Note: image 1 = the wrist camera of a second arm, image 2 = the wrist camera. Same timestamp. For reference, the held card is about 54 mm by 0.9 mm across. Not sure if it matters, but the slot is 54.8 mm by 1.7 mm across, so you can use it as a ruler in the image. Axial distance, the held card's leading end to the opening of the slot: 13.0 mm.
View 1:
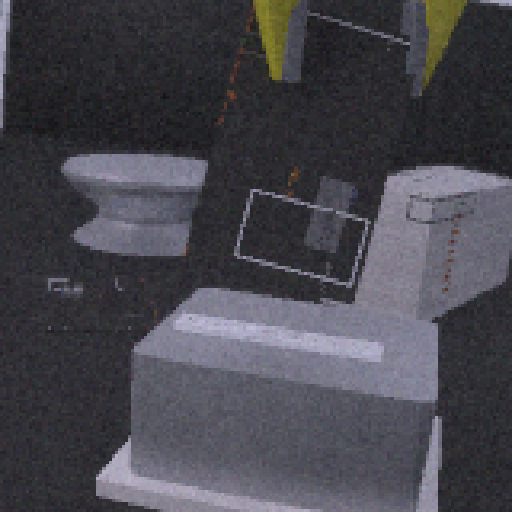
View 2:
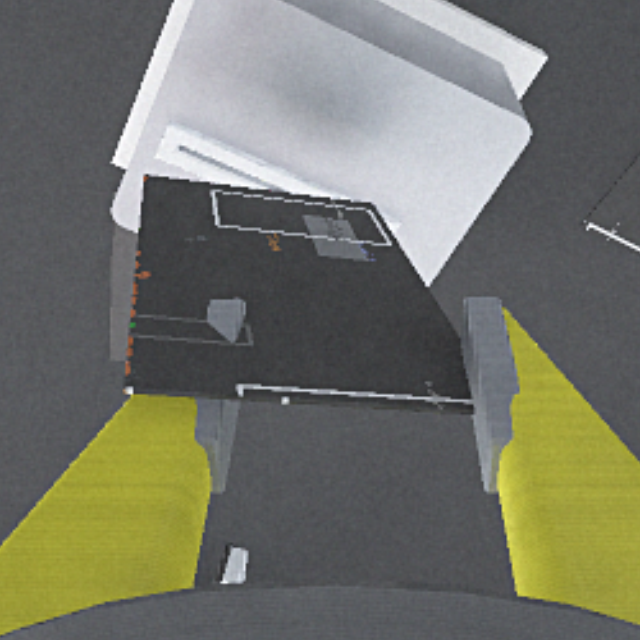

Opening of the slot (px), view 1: (279, 332)
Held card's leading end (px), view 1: (268, 283)
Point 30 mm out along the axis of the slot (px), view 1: (289, 235)
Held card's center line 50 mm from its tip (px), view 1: (311, 124)
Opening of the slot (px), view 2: (280, 192)
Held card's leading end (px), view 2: (262, 190)
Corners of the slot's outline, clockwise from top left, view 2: (181, 146), (376, 230), (372, 235), (179, 151)
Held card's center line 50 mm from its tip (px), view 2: (291, 286)
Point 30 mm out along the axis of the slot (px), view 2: (268, 259)
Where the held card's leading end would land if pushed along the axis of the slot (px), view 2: (267, 164)
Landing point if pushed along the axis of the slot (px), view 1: (264, 324)

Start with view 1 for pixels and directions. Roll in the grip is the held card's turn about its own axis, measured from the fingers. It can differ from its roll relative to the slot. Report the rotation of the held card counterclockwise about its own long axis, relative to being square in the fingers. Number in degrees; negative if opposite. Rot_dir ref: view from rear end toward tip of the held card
-13

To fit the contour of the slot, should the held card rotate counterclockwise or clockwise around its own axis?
Clockwise

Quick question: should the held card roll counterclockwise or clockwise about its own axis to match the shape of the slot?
Clockwise

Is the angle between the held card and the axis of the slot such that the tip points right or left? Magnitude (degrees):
Left, 9°

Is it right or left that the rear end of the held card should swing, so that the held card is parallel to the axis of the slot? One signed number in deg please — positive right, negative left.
-9

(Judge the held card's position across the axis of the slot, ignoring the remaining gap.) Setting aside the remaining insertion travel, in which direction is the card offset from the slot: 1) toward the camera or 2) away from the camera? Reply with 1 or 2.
2

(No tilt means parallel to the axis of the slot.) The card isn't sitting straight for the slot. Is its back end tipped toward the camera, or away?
Away

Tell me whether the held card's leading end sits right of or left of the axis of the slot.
Left

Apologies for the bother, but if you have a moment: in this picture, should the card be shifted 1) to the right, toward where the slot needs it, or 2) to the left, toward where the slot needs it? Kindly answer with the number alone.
1
